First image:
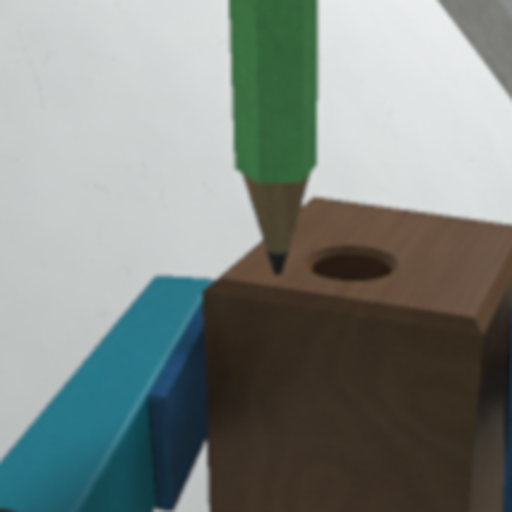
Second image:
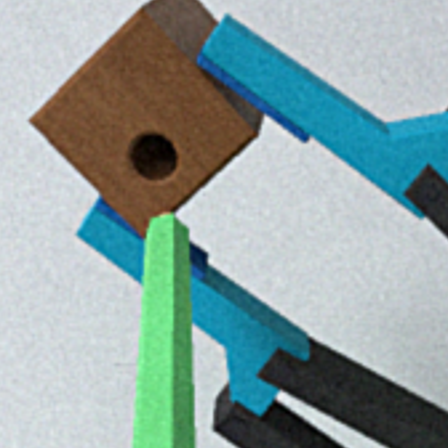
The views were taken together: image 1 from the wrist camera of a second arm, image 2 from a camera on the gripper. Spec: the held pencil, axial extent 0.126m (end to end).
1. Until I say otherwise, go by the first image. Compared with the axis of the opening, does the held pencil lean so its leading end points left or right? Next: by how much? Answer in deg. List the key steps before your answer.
Leading end at (277, 273)
20 mm back along its center line: (275, 74)
If it were straight, that would be at (277, 66)
The difference has a component of 1.2 px left
At about 11.7 px/mm, that's 1.2 / 11.7 = 0.1 mm
Its back end leans asin(0.1 / 20) = 0° that way
Answer: 0°
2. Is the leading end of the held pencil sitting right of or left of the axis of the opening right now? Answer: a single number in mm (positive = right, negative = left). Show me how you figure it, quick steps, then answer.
Leading end at (277, 273), opening at (351, 262)
Gap along the axis ≈ 1.3 mm
Pushed straight in, it lands at (277, 286)
Its miss has a component of 73.5 px left
Scale that way ≈ 10.21 px/mm
Offset = 73.5 / 10.21 = 7.2 mm
Answer: -7.2
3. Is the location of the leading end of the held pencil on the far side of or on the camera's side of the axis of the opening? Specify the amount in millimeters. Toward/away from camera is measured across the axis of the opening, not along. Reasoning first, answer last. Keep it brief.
The first image: leading end at (277, 273), opening at (351, 262)
The second image: leading end at (167, 213), opening at (154, 158)
Let g be the gap along the axis, d the offset away from the first image's camera, and s the offset to the right in the first image
s ≈ -7.2 mm
In the first image it looks -1.2 mm out along the axis: 0.92 g + 0.38 d + 0.01 s = -1.2
In the second image it looks 7.0 mm across the axis (right is positive): -0.99 d - 0.12 s = 7.0
Solving: g = 1.3 mm, d = -6.2 mm
Answer: Camera's side, 6.2 mm
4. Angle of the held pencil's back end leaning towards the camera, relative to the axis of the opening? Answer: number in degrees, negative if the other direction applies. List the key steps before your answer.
Leading end at (277, 273)
20 mm back along its center line: (275, 74)
If it were straight, that would be at (277, 66)
The difference has a component of 6.6 px towards the camera
At about 2.56 px/mm, that's 6.6 / 2.56 = 2.6 mm
Its back end leans asin(2.6 / 20) = 7° that way, so its leading end points away from the camera
Answer: 7
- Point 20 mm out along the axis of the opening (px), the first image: (356, 69)
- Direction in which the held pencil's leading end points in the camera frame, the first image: [-0.09, 0.86, 0.49]
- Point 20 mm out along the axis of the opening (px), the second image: (137, 184)
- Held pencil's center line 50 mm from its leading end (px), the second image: (165, 325)
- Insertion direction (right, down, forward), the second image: [0.01, -0.43, 0.90]
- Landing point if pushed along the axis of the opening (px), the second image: (168, 211)
